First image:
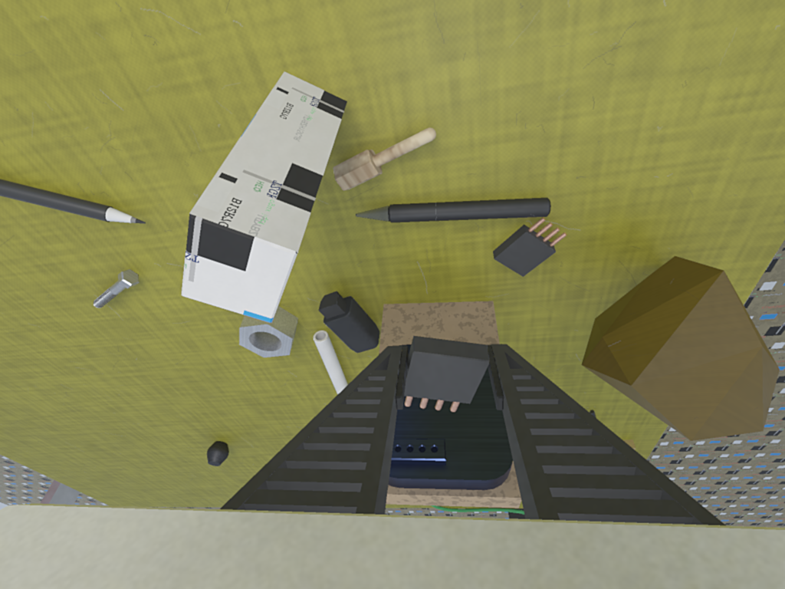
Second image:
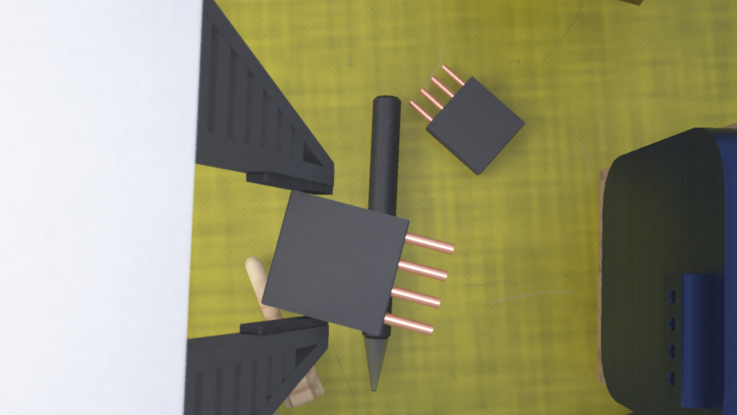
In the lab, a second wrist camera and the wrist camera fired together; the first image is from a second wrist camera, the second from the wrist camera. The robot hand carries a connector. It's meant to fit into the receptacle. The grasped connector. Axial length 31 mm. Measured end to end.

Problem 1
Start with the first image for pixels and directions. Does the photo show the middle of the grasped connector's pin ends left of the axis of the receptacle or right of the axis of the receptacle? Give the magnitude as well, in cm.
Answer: right, 0.71 cm
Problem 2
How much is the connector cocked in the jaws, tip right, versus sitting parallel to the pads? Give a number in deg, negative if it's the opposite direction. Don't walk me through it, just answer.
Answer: -13
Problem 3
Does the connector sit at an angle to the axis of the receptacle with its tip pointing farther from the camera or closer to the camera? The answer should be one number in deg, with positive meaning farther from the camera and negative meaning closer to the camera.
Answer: -1
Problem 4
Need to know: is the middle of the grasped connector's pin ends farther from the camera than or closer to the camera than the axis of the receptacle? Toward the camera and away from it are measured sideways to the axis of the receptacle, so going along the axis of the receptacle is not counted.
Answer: closer
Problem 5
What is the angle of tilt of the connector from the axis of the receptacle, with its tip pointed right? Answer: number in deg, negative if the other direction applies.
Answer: -13
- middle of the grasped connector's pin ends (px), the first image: (430, 406)
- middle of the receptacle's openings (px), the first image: (416, 448)
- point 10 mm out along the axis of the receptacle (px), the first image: (414, 438)
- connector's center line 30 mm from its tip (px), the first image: (450, 350)
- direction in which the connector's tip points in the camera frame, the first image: [-0.12, 0.71, 0.69]
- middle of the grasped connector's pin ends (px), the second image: (442, 290)
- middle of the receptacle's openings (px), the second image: (671, 337)
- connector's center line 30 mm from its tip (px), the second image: (284, 248)
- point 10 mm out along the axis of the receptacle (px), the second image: (619, 335)
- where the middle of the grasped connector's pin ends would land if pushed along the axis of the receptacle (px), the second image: (681, 297)
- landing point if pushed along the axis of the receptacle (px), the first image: (434, 459)
